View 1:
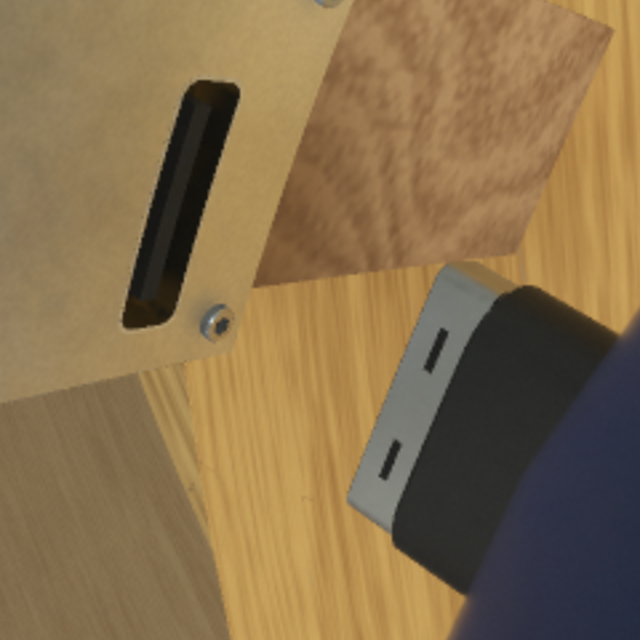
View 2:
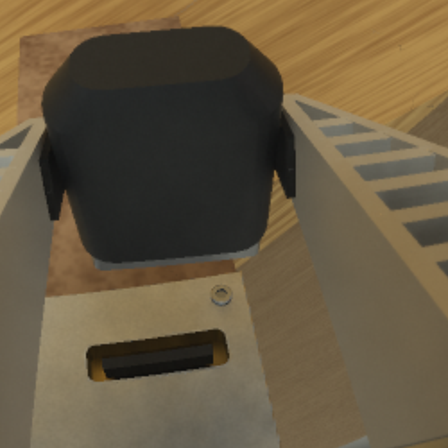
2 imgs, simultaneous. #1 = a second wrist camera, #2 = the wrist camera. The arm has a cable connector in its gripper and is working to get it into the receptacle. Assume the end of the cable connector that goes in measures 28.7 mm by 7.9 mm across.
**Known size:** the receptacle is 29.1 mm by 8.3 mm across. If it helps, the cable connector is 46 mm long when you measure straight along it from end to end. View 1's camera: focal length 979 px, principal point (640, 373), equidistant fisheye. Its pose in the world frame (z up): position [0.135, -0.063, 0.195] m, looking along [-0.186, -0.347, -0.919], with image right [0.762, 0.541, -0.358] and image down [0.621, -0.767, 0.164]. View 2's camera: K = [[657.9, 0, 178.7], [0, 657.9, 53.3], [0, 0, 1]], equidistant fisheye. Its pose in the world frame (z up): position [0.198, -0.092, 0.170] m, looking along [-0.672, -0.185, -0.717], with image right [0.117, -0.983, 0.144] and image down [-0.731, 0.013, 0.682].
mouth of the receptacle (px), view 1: (177, 208)
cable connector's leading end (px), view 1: (408, 384)
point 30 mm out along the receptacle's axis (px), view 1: (377, 343)
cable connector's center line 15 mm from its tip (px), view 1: (525, 461)
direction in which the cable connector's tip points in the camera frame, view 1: [-0.84, -0.49, 0.24]
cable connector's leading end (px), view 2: (175, 245)
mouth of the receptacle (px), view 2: (157, 356)
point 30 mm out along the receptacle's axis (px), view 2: (145, 295)
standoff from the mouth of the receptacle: 30.0 mm
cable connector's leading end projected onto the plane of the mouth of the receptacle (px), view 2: (181, 313)
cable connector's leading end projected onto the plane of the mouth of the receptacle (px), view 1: (218, 256)
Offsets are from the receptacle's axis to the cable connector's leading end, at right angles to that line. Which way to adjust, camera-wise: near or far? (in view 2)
Near.
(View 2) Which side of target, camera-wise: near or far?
Far.
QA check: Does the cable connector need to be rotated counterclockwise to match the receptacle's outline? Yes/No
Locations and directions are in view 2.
Yes
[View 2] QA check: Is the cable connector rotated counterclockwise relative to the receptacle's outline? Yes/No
No
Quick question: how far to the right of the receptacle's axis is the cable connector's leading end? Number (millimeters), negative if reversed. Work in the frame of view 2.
6.3
